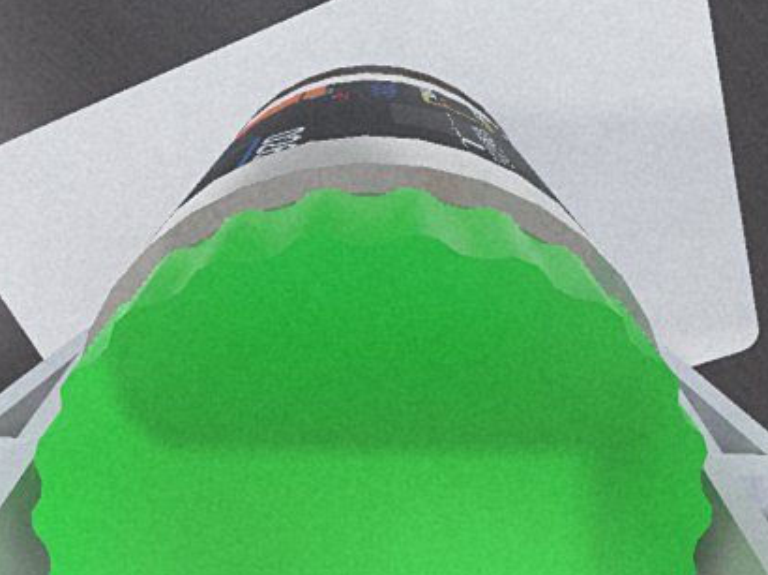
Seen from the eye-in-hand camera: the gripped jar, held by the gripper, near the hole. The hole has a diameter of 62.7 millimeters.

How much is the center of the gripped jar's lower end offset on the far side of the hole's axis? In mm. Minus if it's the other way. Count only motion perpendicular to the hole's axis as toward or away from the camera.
-0.2
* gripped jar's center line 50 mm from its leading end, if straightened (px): (368, 385)
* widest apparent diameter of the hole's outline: 322 px
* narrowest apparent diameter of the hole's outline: 309 px
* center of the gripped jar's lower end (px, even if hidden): (370, 249)
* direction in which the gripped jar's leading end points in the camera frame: [0.00, -0.47, 0.89]
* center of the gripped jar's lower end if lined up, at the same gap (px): (371, 250)
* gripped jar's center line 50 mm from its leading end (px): (371, 389)
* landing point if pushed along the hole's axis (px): (370, 235)
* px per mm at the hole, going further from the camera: 4.9
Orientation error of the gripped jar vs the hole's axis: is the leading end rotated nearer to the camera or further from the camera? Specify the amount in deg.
nearer, 0.6 deg
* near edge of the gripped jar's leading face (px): (373, 85)
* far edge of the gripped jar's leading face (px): (368, 382)
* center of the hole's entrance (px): (371, 236)
